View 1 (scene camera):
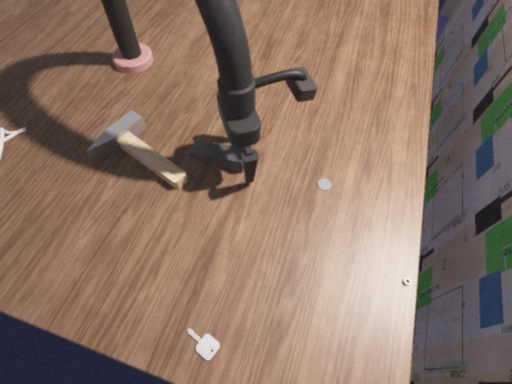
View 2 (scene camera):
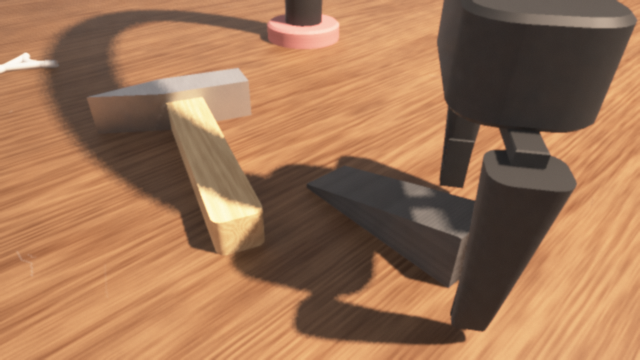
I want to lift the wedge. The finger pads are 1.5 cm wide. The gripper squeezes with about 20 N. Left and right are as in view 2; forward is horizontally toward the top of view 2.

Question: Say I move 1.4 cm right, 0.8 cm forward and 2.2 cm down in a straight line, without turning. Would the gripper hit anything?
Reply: Yes
